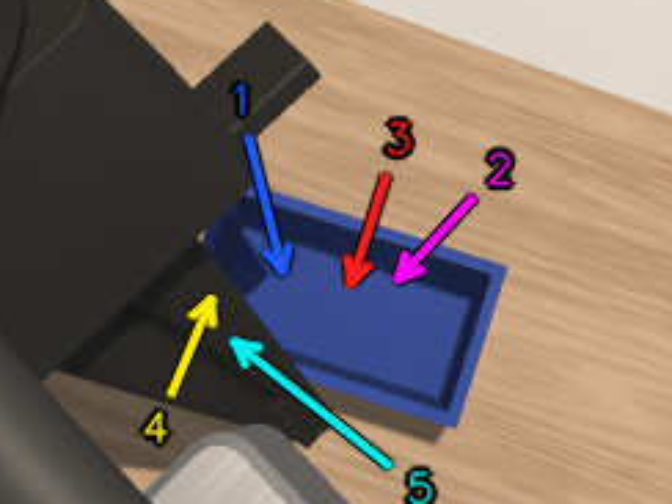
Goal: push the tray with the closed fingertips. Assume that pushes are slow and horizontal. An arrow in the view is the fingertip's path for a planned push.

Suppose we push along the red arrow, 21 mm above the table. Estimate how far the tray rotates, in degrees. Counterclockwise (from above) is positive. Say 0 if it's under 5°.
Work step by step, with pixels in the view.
The push goes from (385, 176) to (351, 283).
In the view, it goes mostly down.
The center of mass is at (346, 301).
The push's line passes through the center of mass.
Pushing down, through the center of mass, slides it with almost no turn.
Answer: 0
